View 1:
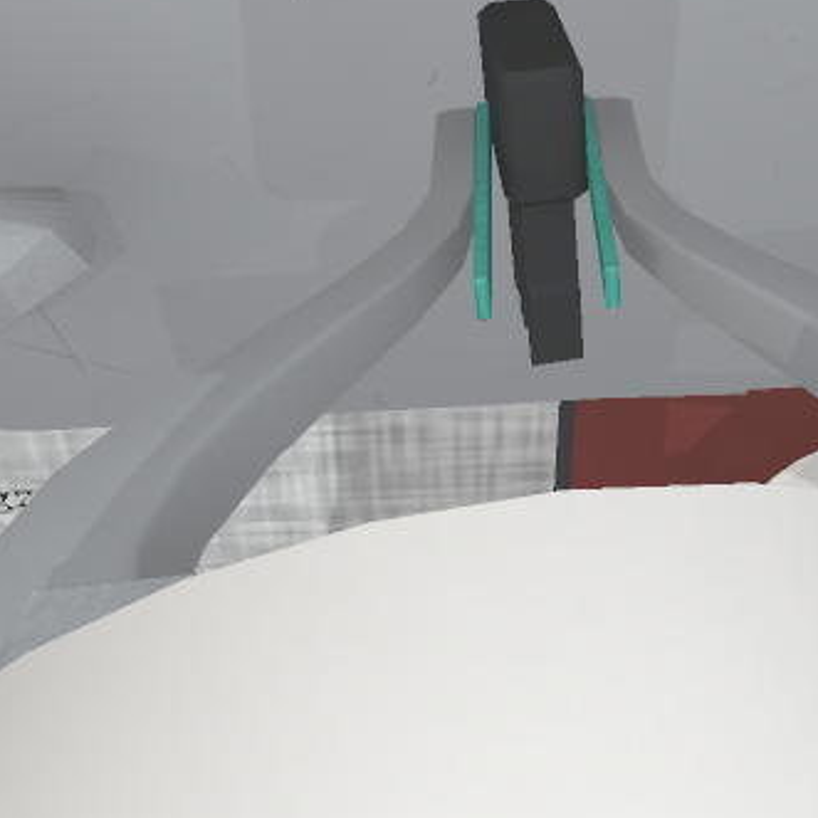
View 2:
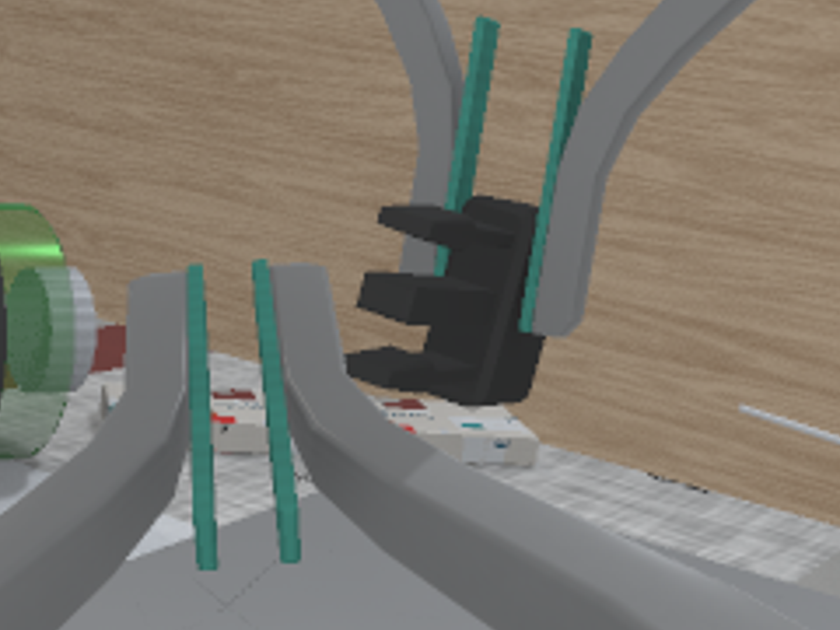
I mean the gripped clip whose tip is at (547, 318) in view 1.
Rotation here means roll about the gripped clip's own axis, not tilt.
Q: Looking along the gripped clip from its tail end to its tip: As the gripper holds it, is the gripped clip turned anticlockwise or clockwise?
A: Anticlockwise
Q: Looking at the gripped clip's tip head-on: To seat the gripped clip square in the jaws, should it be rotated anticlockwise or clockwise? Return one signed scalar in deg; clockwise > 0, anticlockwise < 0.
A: -6
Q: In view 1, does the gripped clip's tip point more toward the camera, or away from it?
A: Away
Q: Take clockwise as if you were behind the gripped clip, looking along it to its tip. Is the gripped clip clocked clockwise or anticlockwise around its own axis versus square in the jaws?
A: Anticlockwise
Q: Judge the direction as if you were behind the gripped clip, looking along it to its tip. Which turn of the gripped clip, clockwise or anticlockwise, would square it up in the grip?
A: Clockwise
